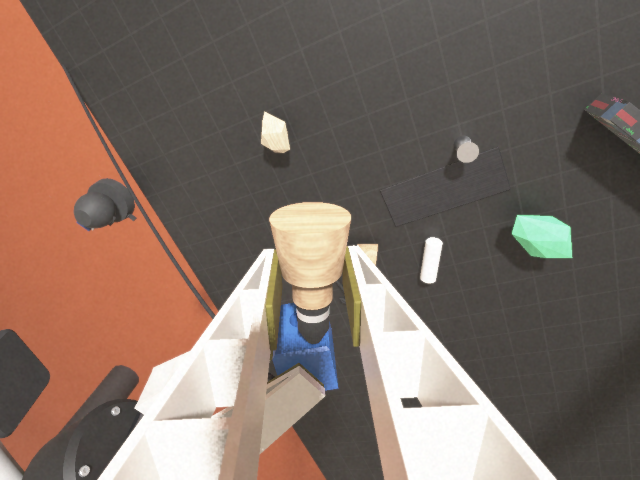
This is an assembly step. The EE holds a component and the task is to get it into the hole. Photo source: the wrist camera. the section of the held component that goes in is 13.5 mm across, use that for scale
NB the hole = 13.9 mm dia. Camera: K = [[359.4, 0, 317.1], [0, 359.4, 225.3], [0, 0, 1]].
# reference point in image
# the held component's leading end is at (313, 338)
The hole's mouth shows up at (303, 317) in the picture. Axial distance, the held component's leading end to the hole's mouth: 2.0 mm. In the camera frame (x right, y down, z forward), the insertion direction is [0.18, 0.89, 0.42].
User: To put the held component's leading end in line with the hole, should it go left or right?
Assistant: left
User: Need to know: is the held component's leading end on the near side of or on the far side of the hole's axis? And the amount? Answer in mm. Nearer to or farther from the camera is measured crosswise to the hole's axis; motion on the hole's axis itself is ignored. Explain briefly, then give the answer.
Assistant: Tip at (313, 338), hole at (303, 317)
Gap along the axis ≈ 2.0 mm
Pushed straight in, it lands at (314, 342)
Its miss has a component of 26.8 px to the near side
Scale that way ≈ 1.47 px/mm
Offset = 26.8 / 1.47 = 18.2 mm
Final answer: near side, 18.2 mm
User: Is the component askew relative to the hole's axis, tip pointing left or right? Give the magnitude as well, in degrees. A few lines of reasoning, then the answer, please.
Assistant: Tip at (313, 338)
50 mm back along its center line: (310, 234)
If it were straight, that would be at (289, 237)
The difference has a component of 21.3 px right
At about 2.67 px/mm, that's 21.3 / 2.67 = 8.0 mm
Its rear end leans asin(8.0 / 50) = 9° that way, so its tip points left
Final answer: left, 9°
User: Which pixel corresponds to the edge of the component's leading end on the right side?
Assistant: (321, 337)
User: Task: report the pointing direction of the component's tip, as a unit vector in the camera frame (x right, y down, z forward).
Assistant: [0.02, 0.91, 0.42]
